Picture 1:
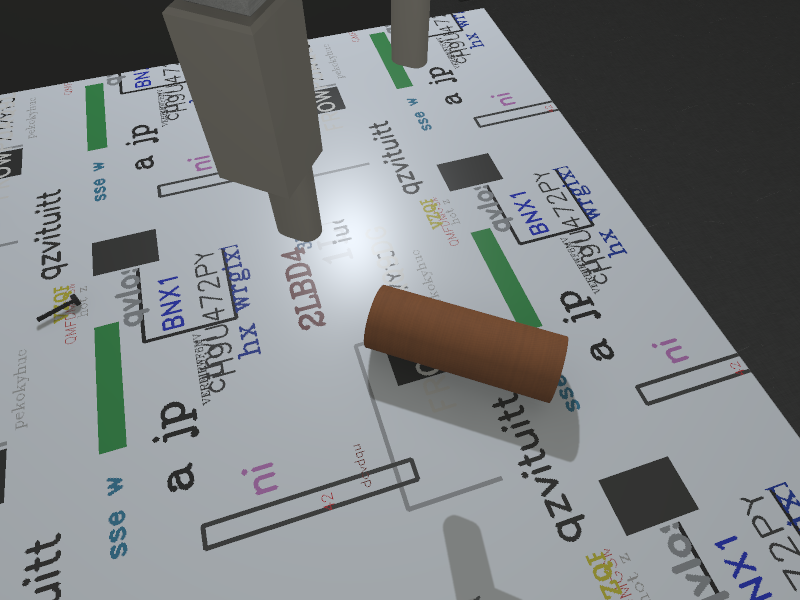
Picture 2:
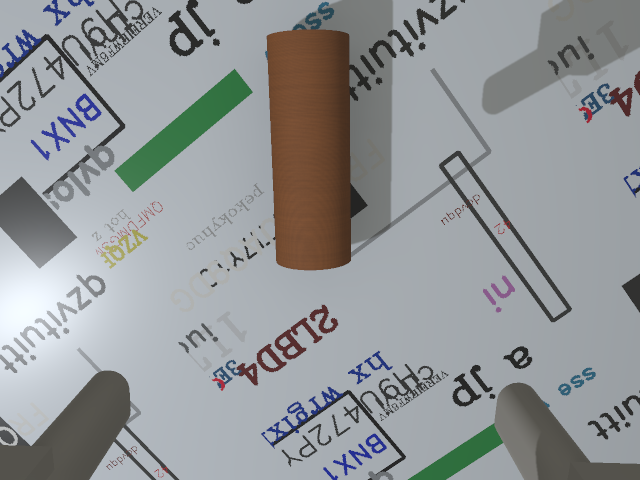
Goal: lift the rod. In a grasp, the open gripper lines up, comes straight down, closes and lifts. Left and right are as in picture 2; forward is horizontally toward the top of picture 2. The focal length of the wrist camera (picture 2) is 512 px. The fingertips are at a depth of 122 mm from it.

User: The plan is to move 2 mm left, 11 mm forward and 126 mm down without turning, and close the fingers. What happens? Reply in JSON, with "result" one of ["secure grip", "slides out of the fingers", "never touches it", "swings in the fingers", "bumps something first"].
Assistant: {"result": "secure grip"}

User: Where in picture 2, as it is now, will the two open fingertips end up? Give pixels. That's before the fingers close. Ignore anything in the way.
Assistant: (220, 236) and (404, 242)
